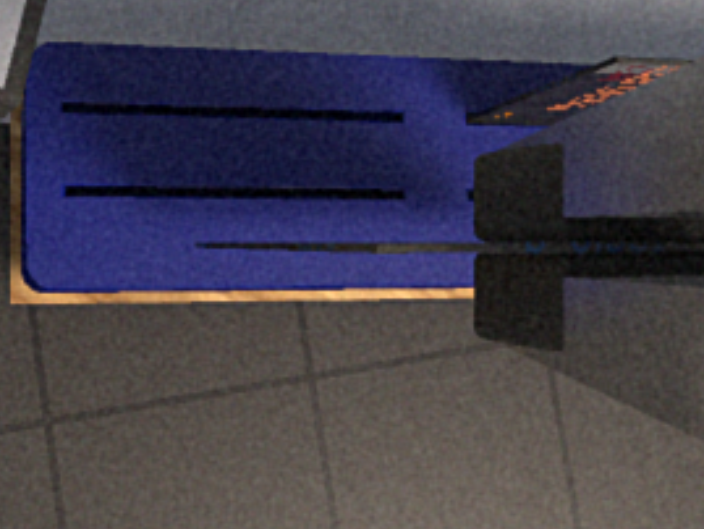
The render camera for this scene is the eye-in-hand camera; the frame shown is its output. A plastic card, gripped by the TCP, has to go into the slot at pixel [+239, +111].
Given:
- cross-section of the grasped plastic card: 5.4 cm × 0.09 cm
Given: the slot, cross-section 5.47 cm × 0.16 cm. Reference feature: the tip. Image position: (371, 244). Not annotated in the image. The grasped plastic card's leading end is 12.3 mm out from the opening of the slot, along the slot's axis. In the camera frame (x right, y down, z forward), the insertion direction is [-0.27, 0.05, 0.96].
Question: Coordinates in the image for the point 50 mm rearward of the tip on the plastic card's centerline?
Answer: (503, 245)
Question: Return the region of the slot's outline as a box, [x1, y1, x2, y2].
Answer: [68, 101, 398, 121]
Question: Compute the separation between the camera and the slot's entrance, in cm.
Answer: 19.9 cm
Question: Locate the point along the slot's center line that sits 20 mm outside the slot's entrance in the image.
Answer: (265, 90)
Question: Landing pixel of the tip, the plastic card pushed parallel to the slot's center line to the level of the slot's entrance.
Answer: (349, 248)
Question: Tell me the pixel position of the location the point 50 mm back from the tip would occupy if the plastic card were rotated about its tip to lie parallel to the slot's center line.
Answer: (497, 223)
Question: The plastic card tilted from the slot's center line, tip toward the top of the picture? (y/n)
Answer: yes
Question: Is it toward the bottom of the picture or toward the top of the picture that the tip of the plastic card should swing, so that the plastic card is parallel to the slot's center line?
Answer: down
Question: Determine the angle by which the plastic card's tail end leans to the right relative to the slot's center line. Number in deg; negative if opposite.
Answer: +1
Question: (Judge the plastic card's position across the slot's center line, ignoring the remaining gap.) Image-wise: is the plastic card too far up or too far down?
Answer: Too far down
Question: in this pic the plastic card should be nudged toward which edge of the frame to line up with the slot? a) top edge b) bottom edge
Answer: a
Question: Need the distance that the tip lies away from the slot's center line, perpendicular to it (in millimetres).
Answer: 28 mm
